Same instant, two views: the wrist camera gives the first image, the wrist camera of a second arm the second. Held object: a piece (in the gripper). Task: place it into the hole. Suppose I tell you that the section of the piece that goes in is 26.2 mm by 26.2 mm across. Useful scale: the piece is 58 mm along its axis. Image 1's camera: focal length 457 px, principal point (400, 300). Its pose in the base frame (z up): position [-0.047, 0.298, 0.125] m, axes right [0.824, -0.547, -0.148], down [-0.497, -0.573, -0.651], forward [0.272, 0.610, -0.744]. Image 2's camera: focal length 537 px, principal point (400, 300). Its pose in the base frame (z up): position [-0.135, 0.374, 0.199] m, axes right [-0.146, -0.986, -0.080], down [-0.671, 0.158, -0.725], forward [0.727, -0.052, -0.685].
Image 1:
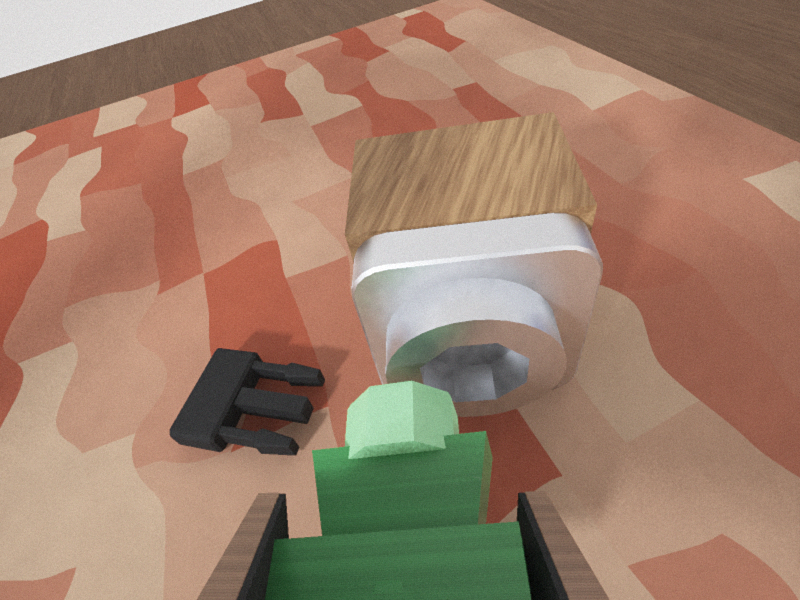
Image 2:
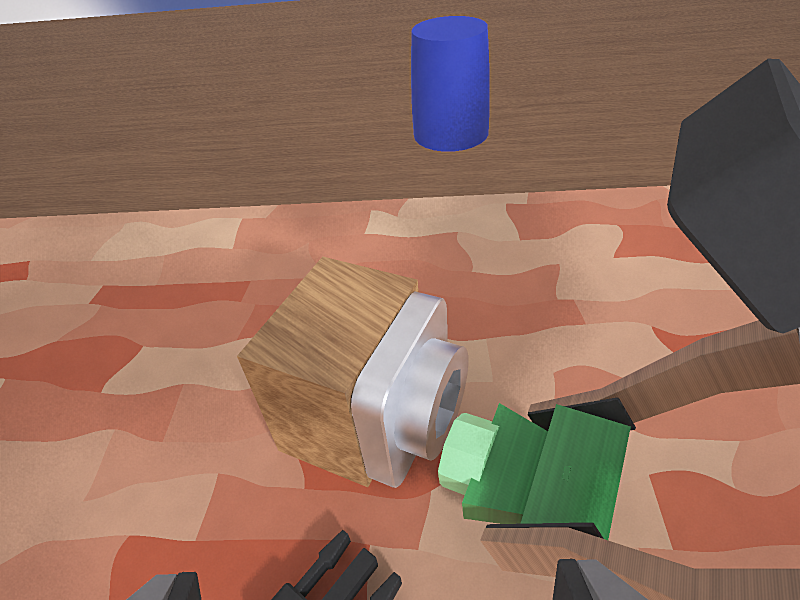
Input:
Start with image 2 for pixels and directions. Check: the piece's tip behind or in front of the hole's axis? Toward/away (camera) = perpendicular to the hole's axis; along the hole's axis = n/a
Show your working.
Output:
Image 2: tip at (451, 447), hole at (448, 403)
Image 1: tip at (403, 408), hole at (474, 375)
Let g be the gap along the axis, d the offset away from image 2's camera, and s the offset downward in image 2
s ≈ 16.0 mm
In image 2 it looks 5.6 mm out along the axis: 0.97 g + 0.22 d - 0.01 s = 5.6
In image 1 it looks -19.1 mm across the axis (right is positive): 0.48 d - 0.87 s = -19.1
Solving: g = 8.4 mm, d = -10.8 mm
So: in front

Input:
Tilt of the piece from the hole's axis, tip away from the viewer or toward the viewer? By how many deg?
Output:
0 deg

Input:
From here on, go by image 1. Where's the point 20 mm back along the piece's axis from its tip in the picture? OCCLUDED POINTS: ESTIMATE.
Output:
(403, 487)

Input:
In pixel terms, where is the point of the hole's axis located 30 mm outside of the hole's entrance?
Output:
(489, 491)

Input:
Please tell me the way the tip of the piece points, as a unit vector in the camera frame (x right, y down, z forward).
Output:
[0.00, -0.75, 0.66]

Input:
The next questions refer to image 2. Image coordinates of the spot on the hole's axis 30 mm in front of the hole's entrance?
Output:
(521, 426)

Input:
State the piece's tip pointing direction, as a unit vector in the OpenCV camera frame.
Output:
[-0.90, -0.24, 0.36]

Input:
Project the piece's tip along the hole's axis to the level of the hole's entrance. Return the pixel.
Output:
(430, 440)

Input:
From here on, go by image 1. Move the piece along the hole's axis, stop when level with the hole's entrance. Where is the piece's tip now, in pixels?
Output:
(403, 379)
